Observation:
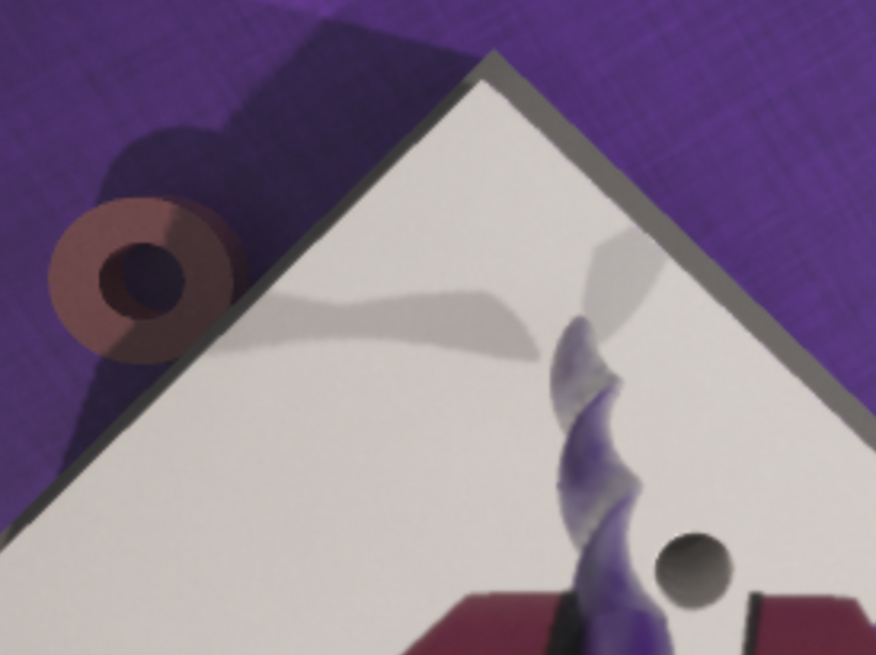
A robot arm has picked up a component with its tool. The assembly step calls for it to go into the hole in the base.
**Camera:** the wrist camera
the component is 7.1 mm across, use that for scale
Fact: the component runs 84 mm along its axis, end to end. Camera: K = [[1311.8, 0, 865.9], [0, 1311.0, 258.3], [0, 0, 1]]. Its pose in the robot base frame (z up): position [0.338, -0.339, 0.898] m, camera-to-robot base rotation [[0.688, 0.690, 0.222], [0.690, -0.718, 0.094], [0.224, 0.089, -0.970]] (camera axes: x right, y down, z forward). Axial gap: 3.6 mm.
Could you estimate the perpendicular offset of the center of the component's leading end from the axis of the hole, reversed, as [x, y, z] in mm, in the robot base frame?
[25.9, -10.0, 0.0]
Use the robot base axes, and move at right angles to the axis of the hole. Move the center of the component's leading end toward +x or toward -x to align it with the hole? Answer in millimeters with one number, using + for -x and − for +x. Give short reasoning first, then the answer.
Move to the right ≈ 11.2 mm, along [0.71, 0.71, 0.00]
Move toward the bottom of the picture ≈ 25.4 mm, along [0.71, -0.71, 0.00]
x: 11.2 × 0.71 + 25.4 × 0.71 = 26.0 mm
So: -26.0
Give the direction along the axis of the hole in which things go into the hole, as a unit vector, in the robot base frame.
[0.00, 0.00, -1.00]
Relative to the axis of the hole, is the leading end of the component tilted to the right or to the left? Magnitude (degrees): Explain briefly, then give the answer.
Leading end at [582, 346]
30 mm back along its center line: [604, 514]
If it were straight, that would be at [587, 404]
The difference has a component of 14.8 px to the right
At about 12.83 px/mm, that's 14.8 / 12.83 = 1.2 mm
Its back end leans asin(1.2 / 30) = 2° that way, so its leading end points to the left
So: 2 degrees left
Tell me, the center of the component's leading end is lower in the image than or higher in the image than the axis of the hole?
higher
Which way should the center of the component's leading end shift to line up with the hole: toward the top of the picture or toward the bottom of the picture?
down
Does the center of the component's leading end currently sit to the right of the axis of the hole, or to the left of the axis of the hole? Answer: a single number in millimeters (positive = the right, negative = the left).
-11.2
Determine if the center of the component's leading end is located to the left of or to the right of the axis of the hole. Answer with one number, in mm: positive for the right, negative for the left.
-11.2
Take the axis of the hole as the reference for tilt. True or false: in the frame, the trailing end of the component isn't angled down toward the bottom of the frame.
False
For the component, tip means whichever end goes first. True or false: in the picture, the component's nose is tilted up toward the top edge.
True
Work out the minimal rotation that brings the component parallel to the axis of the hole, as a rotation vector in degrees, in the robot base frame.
[-11, -14, 0]
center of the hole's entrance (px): [693, 571]
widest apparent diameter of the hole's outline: 80 px
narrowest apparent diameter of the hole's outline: 74 px
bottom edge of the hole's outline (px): [693, 609]
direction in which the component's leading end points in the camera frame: [-0.25, -0.39, 0.88]
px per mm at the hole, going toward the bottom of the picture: 9.1
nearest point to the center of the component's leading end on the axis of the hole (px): [696, 582]
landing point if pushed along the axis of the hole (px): [581, 340]
